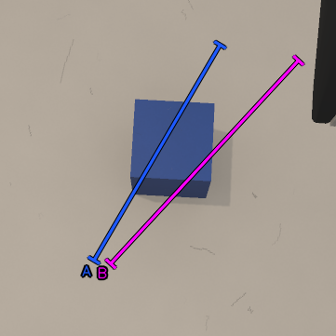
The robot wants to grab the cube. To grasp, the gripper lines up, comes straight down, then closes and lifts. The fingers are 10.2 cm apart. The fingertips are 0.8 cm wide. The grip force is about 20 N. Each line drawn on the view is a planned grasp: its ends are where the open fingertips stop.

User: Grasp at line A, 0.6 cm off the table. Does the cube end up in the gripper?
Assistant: Yes
